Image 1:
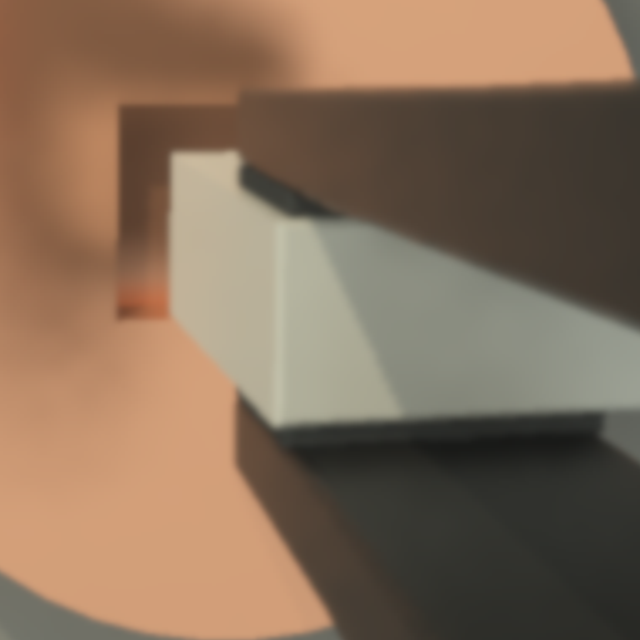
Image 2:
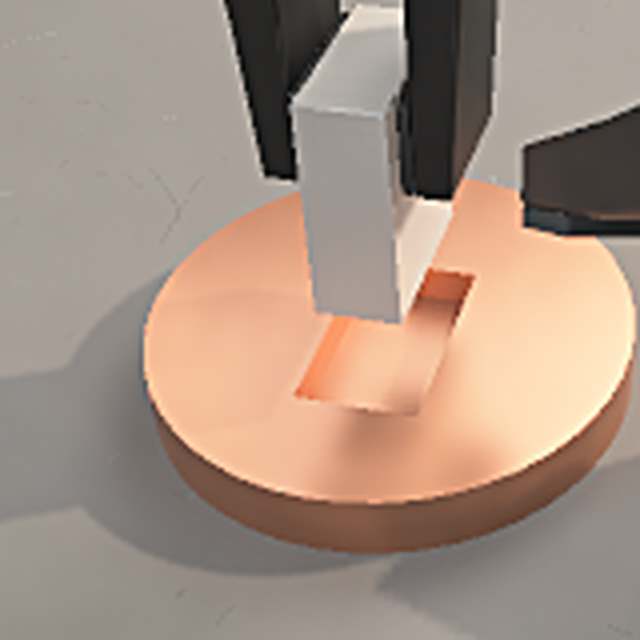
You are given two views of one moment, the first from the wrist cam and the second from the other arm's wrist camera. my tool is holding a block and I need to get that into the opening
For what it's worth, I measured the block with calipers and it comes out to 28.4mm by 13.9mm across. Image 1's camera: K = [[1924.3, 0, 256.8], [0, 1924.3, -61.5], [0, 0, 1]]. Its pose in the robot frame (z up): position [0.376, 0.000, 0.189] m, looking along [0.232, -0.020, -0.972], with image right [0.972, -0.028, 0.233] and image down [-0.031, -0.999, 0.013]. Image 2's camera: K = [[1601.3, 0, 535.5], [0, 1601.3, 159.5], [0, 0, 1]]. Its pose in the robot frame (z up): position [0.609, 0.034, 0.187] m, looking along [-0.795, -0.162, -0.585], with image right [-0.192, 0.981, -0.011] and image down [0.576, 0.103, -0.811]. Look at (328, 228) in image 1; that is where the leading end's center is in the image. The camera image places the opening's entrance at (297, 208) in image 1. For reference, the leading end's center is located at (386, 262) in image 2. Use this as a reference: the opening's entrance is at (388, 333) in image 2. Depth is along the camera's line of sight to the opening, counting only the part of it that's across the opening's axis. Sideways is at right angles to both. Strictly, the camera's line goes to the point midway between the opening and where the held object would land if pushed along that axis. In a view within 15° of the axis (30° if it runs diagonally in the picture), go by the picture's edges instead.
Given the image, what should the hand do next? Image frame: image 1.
It's lined up and straight, so slide it straight in.
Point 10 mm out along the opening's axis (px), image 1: (324, 225)
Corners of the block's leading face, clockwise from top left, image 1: (175, 157), (476, 152), (474, 297), (173, 308)
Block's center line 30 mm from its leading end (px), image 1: (437, 293)
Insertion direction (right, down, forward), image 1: [-0.23, -0.01, 0.97]
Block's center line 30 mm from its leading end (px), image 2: (373, 106)
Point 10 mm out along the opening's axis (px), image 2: (384, 286)
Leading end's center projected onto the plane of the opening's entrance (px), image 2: (392, 330)
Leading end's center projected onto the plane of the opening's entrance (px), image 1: (287, 204)
